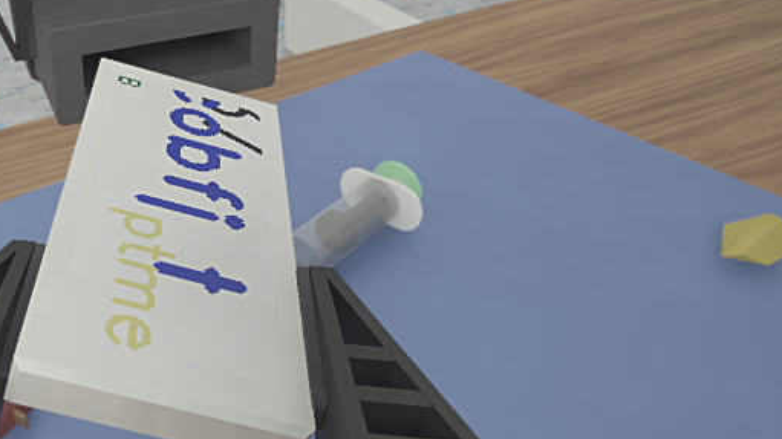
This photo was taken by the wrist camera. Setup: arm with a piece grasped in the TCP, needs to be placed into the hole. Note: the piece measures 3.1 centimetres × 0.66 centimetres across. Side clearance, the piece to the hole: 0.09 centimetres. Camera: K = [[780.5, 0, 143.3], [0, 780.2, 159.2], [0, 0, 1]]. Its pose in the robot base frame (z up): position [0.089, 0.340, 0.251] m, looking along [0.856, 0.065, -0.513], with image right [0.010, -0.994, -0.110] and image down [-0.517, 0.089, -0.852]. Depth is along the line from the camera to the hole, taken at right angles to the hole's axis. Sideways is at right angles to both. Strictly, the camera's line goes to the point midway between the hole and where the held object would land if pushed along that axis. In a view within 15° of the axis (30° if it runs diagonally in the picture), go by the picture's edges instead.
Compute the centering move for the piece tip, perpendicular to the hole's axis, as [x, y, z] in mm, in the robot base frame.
[0.3, -1.3, 1.1]
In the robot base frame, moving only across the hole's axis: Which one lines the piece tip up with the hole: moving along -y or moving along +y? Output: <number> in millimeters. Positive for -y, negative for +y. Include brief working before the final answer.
Move right ≈ 1.7 mm, along [0.24, -0.85, 0.48]
Move to the far side ≈ -0.3 mm, along [0.19, -0.44, -0.88]
y: 1.7 × -0.85 + -0.3 × -0.44 = -1.3 mm
=> 1.3
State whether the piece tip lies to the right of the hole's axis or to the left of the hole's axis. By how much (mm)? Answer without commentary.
left, 1.7 mm
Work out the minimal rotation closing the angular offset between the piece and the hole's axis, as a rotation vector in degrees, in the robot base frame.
[-1, -2, 22]
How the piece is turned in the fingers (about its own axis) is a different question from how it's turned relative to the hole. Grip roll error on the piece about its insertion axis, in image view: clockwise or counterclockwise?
clockwise
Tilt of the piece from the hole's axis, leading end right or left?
right
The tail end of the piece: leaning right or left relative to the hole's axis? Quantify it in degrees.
left, 18°
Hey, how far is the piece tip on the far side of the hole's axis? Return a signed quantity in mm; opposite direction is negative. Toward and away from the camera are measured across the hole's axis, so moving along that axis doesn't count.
0.3
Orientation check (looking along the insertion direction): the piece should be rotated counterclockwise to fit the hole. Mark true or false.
True
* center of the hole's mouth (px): (169,60)
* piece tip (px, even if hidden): (184,95)
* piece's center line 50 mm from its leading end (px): (168,295)
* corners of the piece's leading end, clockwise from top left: (105,61), (269,106), (260,129), (99,85)
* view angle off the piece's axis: 29°
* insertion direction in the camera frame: [-0.29, -0.52, 0.80]
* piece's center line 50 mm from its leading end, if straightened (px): (322,280)
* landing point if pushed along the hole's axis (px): (163,67)
